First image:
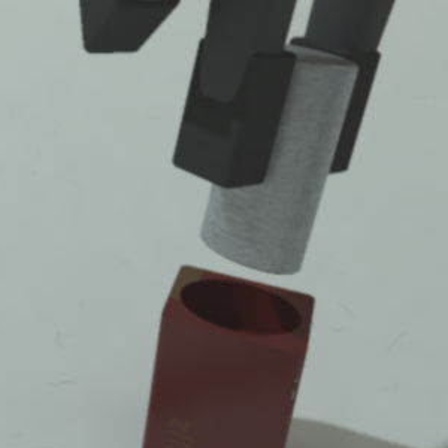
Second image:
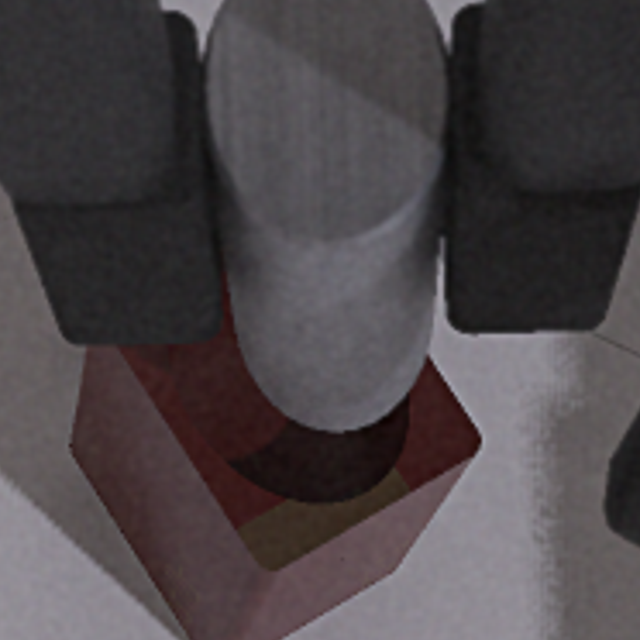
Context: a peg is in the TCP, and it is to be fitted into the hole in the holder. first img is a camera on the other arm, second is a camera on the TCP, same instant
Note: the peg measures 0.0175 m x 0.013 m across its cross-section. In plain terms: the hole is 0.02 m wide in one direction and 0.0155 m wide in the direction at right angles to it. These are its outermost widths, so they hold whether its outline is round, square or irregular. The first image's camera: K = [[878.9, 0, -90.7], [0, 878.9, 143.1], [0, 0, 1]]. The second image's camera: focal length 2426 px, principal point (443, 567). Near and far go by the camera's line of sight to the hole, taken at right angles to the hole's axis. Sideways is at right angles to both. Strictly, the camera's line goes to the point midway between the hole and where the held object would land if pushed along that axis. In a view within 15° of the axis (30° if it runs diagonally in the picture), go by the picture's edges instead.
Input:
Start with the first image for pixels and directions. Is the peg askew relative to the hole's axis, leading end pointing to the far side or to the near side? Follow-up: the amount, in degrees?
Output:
near side, 9°
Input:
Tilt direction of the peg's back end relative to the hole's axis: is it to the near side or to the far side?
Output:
far side
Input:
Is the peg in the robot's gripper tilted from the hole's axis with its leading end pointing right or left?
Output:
left
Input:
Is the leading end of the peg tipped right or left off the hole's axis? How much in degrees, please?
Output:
left, 4°
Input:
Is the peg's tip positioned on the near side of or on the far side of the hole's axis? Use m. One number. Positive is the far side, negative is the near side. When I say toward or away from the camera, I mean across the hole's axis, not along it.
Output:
-0.001
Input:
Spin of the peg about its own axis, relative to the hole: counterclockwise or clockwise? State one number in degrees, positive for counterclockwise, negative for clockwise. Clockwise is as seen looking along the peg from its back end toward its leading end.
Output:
-31
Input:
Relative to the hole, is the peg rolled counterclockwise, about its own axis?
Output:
no
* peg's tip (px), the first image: (248, 252)
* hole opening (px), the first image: (239, 306)
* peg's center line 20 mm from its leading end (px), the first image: (278, 137)
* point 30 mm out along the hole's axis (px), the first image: (268, 148)
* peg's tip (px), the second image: (333, 303)
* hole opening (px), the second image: (289, 373)
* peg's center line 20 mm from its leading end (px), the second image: (329, 188)
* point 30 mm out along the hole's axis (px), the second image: (361, 198)
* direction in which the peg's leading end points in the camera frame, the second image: [-0.03, 0.22, 0.97]
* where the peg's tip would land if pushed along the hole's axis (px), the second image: (308, 364)
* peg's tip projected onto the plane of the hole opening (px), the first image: (237, 310)
